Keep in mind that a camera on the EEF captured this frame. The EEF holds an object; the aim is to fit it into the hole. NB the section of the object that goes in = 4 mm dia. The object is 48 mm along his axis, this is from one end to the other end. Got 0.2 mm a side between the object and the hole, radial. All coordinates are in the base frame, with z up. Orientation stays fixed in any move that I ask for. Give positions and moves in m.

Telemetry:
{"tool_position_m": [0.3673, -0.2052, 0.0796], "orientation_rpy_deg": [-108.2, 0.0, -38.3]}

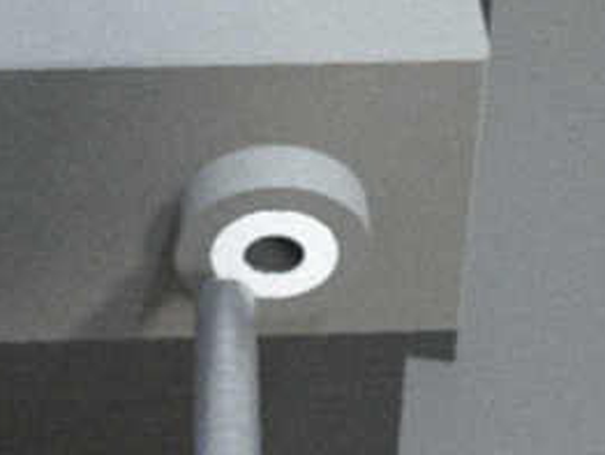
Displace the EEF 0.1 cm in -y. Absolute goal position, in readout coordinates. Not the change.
[0.3673, -0.2062, 0.0796]
